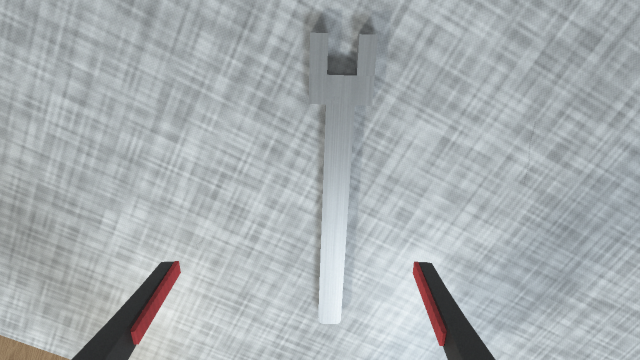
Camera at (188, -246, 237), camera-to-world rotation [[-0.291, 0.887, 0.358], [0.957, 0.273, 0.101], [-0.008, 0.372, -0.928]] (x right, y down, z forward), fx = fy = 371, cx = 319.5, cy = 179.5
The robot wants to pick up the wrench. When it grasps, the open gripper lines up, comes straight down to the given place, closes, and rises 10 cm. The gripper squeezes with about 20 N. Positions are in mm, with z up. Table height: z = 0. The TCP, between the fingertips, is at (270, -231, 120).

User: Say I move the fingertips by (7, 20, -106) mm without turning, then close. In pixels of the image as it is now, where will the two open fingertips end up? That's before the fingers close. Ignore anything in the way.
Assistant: (265, 187) and (400, 188)

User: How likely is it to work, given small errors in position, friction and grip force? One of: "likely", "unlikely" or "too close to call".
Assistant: unlikely
